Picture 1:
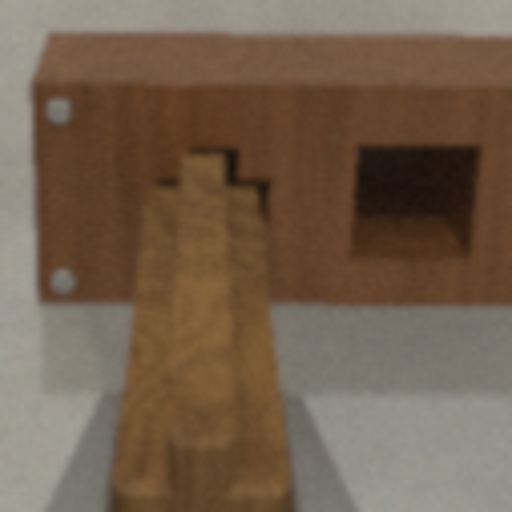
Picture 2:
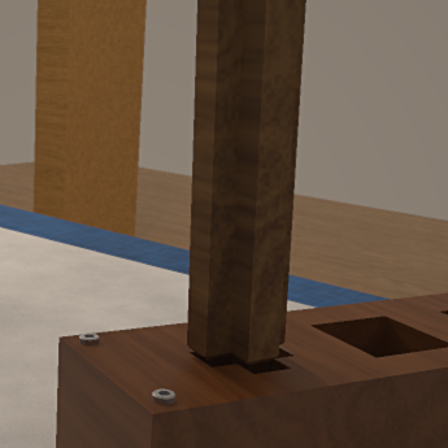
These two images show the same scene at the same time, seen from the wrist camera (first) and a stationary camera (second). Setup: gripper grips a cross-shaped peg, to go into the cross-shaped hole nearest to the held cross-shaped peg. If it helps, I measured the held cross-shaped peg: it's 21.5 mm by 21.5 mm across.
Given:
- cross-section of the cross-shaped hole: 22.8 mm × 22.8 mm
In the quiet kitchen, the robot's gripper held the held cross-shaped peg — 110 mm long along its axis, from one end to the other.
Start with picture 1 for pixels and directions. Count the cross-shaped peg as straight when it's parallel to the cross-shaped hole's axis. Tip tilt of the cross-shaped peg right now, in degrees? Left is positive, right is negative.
-2°

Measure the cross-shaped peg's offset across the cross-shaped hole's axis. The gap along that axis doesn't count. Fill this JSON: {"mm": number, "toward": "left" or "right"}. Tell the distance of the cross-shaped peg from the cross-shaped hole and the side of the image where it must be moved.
{"mm": 2.2, "toward": "right"}

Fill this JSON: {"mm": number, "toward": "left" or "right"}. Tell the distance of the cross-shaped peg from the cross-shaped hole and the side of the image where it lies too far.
{"mm": 2.2, "toward": "left"}

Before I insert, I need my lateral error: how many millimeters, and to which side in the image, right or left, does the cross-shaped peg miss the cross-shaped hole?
2.2 mm, left
